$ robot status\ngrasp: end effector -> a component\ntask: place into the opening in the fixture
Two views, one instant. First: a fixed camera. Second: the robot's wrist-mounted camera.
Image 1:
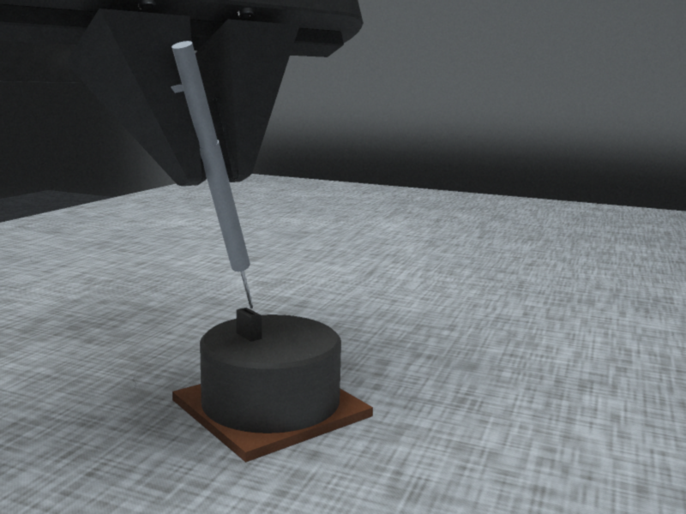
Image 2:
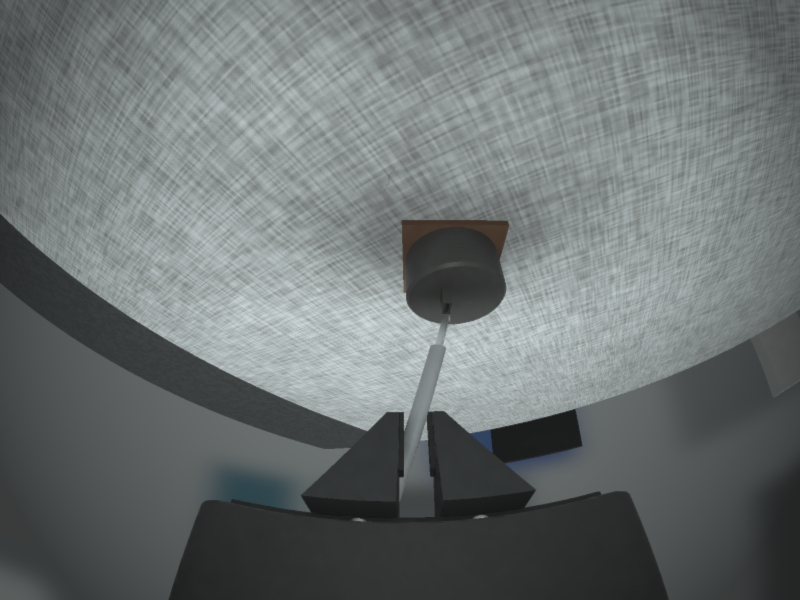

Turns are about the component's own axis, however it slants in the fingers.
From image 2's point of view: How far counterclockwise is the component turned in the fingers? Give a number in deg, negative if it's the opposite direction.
-27
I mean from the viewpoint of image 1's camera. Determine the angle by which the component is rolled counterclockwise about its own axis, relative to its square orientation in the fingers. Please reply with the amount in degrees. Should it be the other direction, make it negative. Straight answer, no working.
-27
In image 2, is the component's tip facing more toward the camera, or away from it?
away
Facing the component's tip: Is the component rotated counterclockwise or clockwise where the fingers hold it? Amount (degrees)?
counterclockwise, 27°
